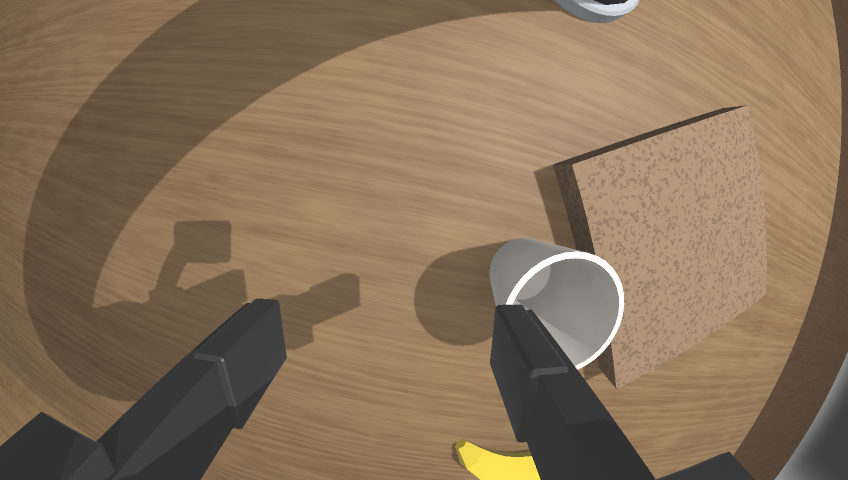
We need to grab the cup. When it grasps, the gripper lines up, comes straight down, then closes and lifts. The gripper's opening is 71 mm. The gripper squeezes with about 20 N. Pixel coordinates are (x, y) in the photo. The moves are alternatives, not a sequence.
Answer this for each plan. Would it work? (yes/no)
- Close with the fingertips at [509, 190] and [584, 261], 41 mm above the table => no
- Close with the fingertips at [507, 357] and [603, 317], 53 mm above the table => no
